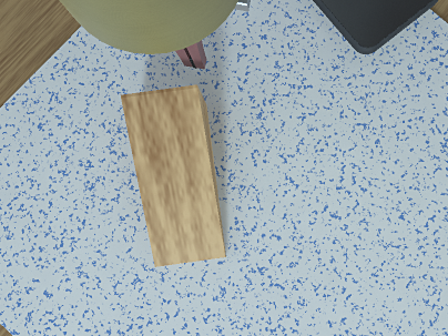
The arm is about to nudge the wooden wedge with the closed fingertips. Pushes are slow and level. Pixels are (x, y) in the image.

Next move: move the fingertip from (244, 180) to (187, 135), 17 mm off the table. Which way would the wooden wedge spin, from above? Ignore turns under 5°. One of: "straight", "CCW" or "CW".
CCW

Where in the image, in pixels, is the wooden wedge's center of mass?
(175, 158)

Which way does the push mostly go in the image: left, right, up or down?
left
